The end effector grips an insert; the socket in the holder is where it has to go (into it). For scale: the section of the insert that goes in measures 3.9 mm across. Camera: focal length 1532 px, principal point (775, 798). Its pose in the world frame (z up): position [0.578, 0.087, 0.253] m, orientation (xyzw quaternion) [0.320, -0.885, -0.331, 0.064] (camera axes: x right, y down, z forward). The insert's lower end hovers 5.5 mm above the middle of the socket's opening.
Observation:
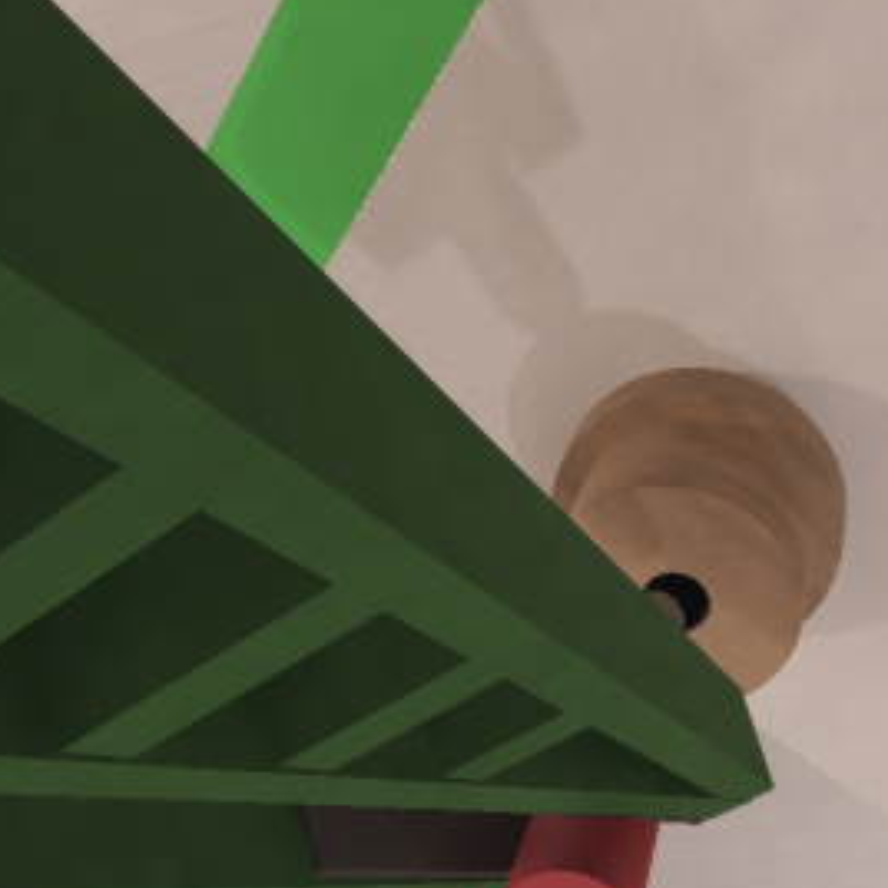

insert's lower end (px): (654, 617)
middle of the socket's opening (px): (675, 602)
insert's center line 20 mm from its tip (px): (611, 769)
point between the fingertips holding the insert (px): (629, 800)
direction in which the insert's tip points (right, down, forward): [0.04, -0.50, 0.86]
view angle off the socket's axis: 33°
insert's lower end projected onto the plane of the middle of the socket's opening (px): (667, 573)
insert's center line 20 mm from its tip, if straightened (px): (595, 815)
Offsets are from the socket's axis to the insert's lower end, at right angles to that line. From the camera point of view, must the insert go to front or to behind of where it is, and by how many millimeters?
To behind, 2 mm
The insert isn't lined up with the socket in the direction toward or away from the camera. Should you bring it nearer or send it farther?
Farther
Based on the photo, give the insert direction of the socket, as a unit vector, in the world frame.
[0.00, 0.00, -1.00]
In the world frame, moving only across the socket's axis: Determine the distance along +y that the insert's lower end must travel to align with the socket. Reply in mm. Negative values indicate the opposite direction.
1
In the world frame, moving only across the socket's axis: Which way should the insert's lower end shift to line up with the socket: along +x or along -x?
-x
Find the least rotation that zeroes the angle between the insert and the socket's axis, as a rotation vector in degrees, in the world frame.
[-9, -3, 0]
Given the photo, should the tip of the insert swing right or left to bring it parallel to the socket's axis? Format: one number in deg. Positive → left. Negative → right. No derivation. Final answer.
0
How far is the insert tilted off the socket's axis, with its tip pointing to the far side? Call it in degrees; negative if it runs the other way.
9
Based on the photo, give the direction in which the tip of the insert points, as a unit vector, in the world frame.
[-0.05, 0.15, -0.99]
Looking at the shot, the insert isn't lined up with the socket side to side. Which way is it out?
Left
